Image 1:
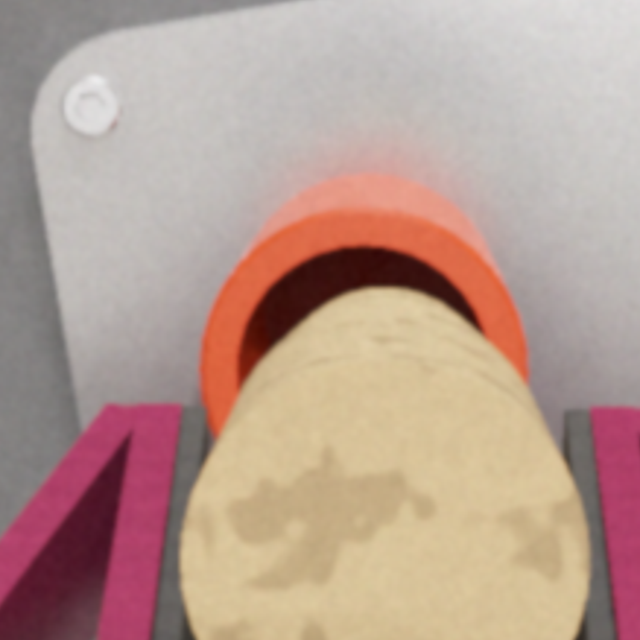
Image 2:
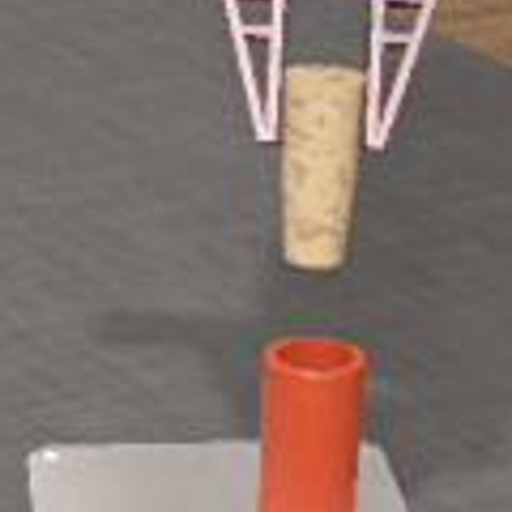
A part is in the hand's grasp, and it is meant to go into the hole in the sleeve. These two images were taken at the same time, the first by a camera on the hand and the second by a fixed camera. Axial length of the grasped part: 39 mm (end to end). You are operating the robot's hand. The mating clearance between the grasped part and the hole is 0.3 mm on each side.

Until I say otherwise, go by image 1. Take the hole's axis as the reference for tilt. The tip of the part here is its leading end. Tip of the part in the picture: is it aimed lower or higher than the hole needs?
higher
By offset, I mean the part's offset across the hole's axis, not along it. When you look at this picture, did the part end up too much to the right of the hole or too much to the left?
right
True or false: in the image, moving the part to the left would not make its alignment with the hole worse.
True
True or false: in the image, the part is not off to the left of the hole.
True
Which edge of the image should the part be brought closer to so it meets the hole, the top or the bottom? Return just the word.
bottom
